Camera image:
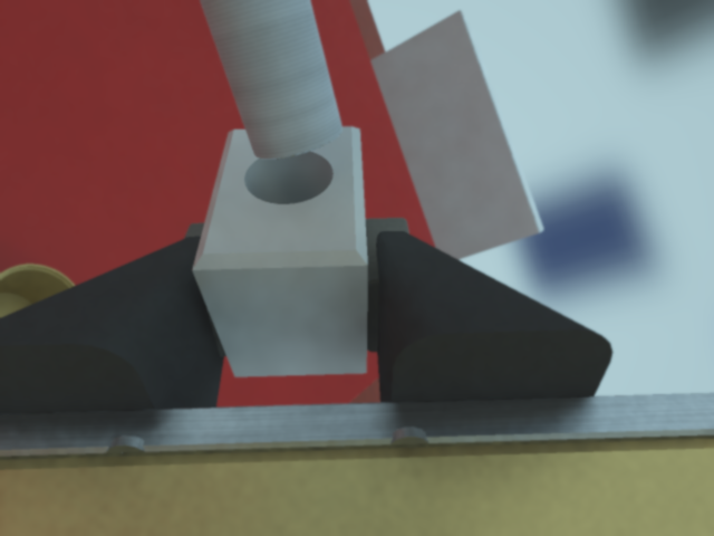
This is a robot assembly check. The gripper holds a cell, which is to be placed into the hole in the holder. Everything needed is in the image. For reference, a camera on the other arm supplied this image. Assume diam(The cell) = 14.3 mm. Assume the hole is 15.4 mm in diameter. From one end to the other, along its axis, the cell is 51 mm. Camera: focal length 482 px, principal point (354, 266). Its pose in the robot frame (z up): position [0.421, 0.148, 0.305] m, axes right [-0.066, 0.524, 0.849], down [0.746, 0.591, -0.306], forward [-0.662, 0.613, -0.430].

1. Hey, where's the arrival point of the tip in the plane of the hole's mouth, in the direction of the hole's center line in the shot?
(304, 186)
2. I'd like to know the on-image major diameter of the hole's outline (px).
89 px
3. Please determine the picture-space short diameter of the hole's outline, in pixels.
55 px
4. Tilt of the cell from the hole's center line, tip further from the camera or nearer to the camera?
nearer
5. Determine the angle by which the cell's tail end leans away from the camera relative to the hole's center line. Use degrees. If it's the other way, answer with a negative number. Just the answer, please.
19.6
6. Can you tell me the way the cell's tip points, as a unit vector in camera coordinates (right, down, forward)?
[0.24, 0.84, 0.49]
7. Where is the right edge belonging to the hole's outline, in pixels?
(332, 170)
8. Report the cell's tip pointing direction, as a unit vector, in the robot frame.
[0.28, 0.92, -0.27]
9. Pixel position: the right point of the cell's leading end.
(342, 130)
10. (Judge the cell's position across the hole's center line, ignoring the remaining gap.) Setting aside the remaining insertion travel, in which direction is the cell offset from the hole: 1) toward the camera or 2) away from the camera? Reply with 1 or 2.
1
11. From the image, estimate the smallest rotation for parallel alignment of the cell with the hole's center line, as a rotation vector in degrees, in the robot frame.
[-14, 9, 14]
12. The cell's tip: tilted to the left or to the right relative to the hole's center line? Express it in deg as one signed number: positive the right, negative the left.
10.0
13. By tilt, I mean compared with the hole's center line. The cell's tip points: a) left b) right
b
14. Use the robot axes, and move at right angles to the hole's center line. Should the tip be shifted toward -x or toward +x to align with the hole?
-x
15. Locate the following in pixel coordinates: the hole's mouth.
(289, 175)
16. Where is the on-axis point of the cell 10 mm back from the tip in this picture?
(279, 77)
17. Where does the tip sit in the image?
(299, 143)
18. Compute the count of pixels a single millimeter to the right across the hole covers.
5.8
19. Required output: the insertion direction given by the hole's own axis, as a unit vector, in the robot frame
[0.00, 0.86, -0.51]
